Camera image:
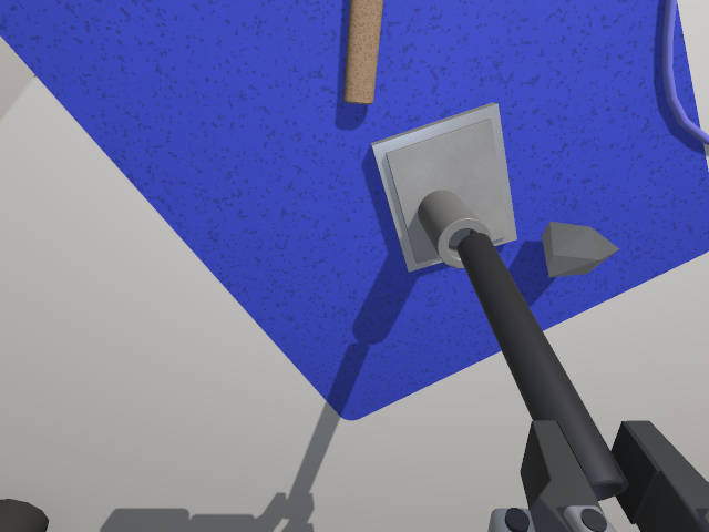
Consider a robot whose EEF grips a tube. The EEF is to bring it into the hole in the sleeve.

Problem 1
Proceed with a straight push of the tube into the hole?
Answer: No. Tilt the tube's rear end 2.4° left and 15.0° up in the image, pivoting on its tip. Move the tube 4.9 mm down in the image. Then push it straight in.
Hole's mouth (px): [464, 244]
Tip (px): [473, 246]
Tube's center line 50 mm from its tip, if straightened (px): [520, 304]
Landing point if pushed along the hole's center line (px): [465, 235]
